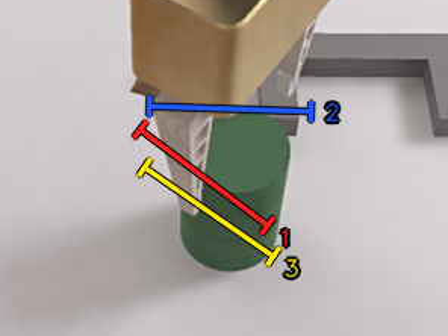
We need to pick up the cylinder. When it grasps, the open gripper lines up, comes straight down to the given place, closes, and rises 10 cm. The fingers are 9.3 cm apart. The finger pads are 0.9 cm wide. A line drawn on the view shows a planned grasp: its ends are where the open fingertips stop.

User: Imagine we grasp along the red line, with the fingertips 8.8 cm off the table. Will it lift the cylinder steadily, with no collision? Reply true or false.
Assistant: false
